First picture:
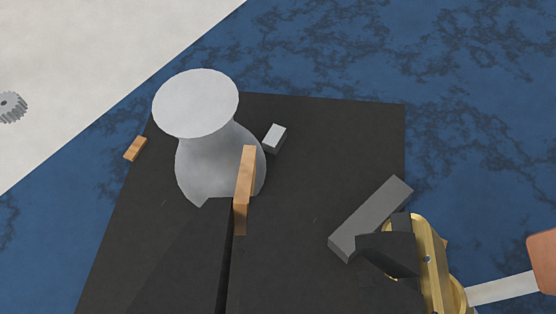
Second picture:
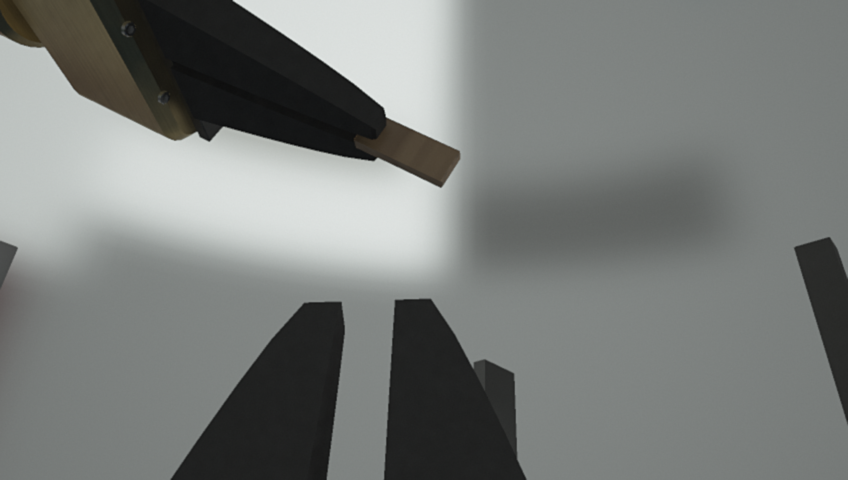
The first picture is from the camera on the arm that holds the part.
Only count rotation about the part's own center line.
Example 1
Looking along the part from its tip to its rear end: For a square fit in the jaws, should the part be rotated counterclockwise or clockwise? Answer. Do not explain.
clockwise
